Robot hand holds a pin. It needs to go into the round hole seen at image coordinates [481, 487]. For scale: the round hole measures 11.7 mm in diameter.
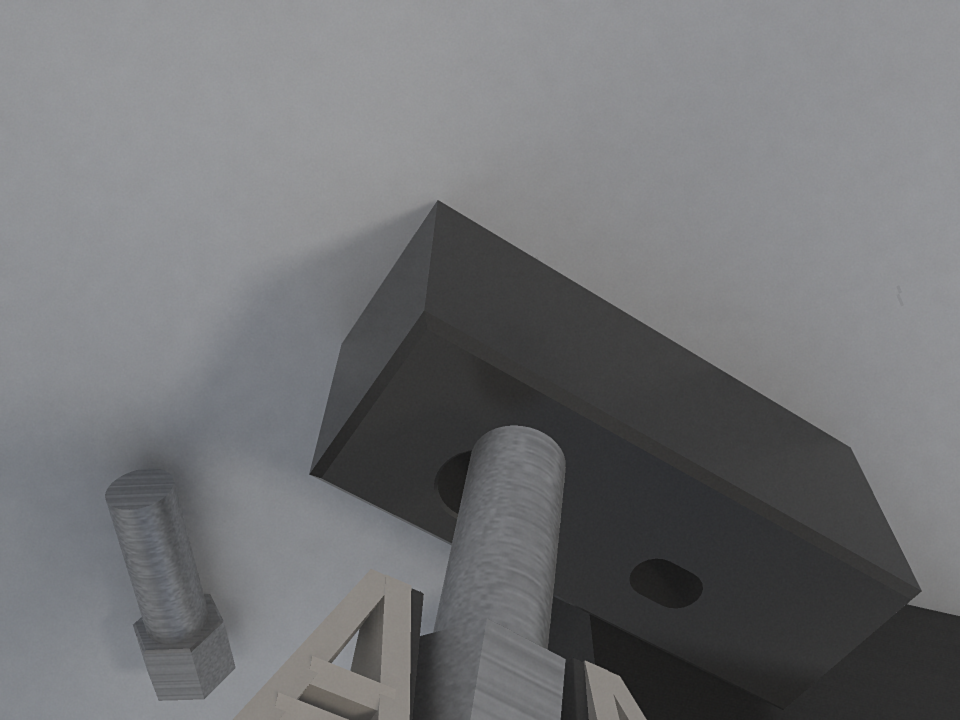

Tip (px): (518, 462)
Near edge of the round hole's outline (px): (480, 452)
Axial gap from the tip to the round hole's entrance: 10.5 mm
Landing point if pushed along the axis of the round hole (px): (516, 413)
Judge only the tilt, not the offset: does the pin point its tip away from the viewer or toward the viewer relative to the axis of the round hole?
Toward
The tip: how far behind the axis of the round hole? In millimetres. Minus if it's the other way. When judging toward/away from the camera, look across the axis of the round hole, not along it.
-11.9
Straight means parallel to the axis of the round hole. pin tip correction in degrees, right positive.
-7
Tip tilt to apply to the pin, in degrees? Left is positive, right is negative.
+7°
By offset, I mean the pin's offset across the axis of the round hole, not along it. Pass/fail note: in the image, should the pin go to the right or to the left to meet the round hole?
To the left
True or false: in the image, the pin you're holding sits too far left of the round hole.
False
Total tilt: 8°
